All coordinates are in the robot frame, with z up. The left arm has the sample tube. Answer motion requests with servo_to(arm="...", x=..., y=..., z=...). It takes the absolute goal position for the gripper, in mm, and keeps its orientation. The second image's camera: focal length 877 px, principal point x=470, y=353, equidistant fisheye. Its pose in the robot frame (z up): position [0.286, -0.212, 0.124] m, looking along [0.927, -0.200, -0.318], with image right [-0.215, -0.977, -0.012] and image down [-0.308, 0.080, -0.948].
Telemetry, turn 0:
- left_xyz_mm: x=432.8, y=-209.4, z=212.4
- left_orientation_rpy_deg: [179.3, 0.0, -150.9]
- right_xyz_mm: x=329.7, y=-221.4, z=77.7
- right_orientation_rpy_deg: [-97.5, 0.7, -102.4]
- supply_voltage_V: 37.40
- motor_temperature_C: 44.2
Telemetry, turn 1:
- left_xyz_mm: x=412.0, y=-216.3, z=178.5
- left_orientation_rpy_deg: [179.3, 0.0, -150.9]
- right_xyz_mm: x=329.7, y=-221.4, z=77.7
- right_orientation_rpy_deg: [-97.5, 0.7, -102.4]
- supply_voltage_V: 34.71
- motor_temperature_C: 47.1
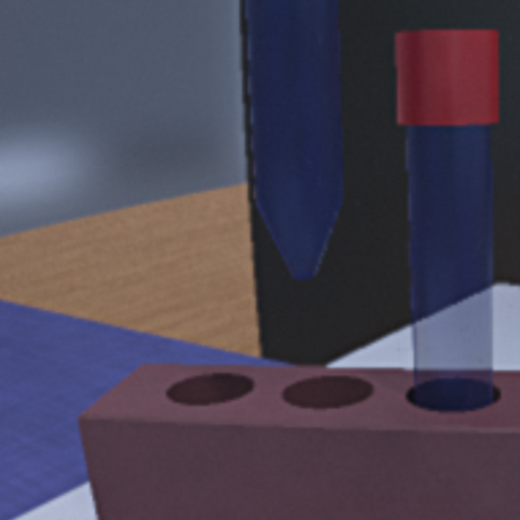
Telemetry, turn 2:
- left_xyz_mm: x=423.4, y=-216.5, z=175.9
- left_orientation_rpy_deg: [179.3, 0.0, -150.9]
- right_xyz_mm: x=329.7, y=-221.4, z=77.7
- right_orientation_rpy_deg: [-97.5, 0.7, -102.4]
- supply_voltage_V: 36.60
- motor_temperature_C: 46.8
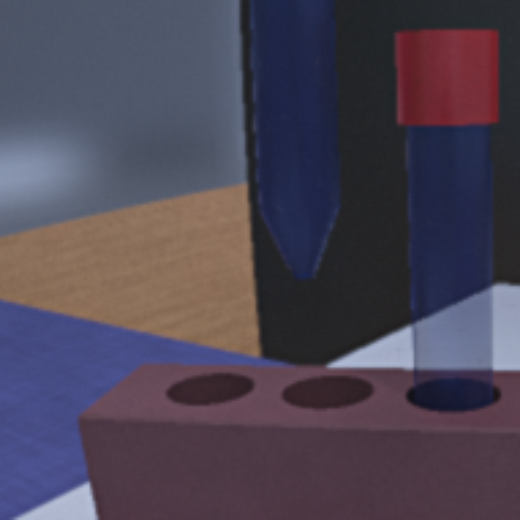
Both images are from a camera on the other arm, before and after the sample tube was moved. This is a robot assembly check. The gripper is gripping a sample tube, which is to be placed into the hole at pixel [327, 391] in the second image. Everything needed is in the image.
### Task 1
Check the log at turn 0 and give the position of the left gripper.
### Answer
x=432.8, y=-209.4, z=212.4

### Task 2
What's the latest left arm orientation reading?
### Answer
[179.3, 0.0, -150.9]

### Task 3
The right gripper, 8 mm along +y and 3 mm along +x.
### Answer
servo_to(arm="right", x=332.7, y=-213.4, z=77.7)
